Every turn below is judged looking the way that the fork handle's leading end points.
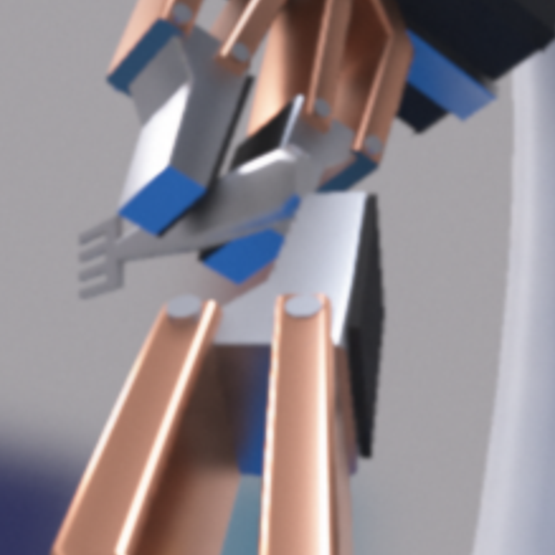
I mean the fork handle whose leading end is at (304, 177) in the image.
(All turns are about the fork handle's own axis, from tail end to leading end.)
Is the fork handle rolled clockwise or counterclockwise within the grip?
clockwise
